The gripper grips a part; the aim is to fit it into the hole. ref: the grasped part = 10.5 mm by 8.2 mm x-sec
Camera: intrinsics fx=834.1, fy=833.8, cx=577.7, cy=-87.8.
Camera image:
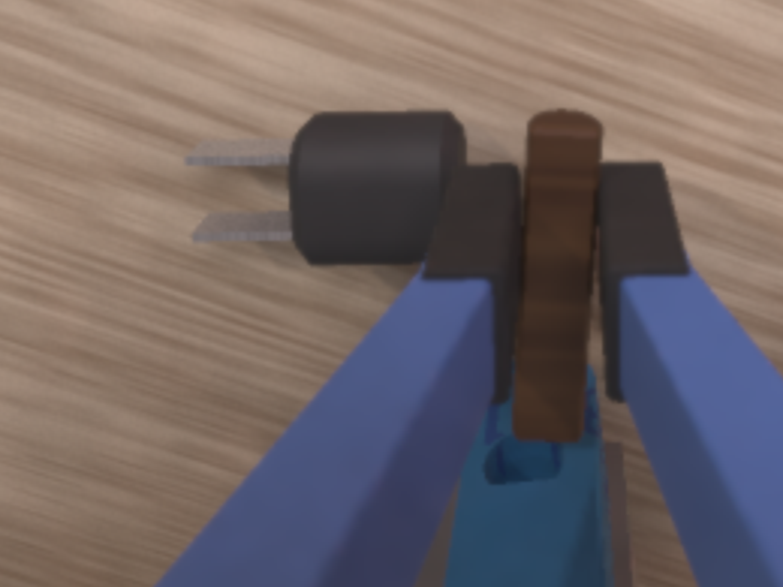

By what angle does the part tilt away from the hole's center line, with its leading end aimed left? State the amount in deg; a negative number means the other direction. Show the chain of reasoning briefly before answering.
Leading end at (547, 428)
30 mm back along its center line: (558, 238)
If it were straight, that would be at (522, 239)
The difference has a component of 35.7 px right
At about 7.2 px/mm, that's 35.7 / 7.2 = 5.0 mm
Its rear end leans asin(5.0 / 30) = 10° that way, so its leading end points left
Answer: 10
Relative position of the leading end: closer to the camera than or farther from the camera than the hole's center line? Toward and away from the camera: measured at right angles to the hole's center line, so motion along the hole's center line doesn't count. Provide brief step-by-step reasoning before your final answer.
Leading end at (547, 428), hole at (524, 461)
Gap along the axis ≈ 5.4 mm
Pushed straight in, it lands at (551, 461)
Its miss has a component of 6.5 px closer to the camera
Scale that way ≈ 5.39 px/mm
Offset = 6.5 / 5.39 = 1.2 mm
Answer: closer
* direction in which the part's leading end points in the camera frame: [-0.06, 0.99, 0.16]
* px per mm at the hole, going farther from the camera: 5.4
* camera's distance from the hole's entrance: 14.7 cm
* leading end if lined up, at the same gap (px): (519, 428)
